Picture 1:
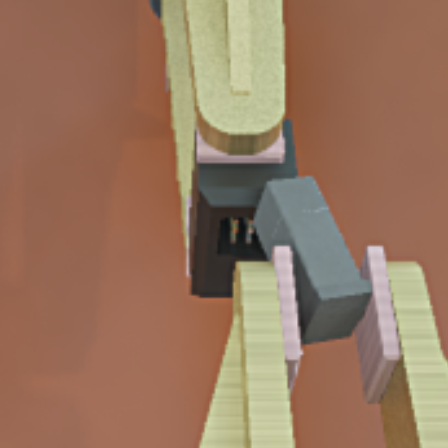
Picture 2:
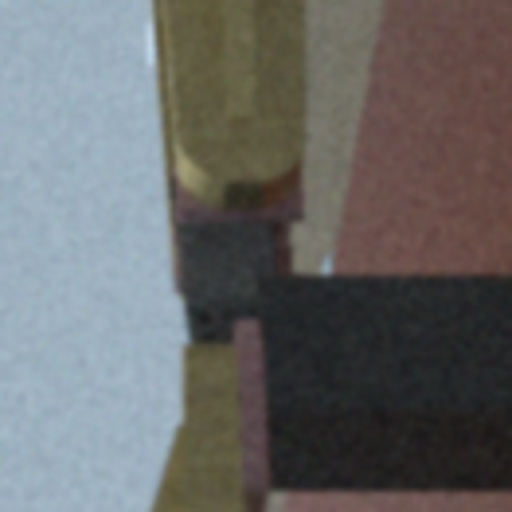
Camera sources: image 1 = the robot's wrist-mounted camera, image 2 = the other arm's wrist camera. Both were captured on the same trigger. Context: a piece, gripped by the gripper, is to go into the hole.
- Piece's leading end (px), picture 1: (282, 199)
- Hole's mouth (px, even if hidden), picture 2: (356, 308)

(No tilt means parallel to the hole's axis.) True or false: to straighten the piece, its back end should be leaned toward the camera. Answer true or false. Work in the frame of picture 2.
true

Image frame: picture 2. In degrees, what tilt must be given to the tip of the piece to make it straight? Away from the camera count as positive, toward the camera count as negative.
+15.0°
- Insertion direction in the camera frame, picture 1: [-0.01, -0.82, 0.57]
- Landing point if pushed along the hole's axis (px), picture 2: (236, 335)
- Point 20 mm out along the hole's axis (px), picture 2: (341, 151)
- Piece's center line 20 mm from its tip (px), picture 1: (332, 310)
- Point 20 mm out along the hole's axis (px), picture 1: (251, 348)

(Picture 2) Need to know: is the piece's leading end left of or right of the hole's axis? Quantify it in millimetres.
Left, 12 mm
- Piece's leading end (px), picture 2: (235, 325)
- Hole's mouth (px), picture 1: (243, 237)
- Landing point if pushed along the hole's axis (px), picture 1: (281, 192)
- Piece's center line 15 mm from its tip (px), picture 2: (227, 235)

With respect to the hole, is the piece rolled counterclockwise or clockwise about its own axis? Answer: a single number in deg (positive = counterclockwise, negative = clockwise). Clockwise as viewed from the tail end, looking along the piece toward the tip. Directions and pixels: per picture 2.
-8.3
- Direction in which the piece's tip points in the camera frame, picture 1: [-0.27, -0.79, 0.55]
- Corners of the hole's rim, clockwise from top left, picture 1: (220, 218), (271, 218), (264, 255), (216, 255)

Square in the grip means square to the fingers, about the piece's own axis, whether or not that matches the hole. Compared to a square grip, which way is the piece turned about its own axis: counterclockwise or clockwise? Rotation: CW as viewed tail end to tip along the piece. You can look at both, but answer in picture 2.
Clockwise

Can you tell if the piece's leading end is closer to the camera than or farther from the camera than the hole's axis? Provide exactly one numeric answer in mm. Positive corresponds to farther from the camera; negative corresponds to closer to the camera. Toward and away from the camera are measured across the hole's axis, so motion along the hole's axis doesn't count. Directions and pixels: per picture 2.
3
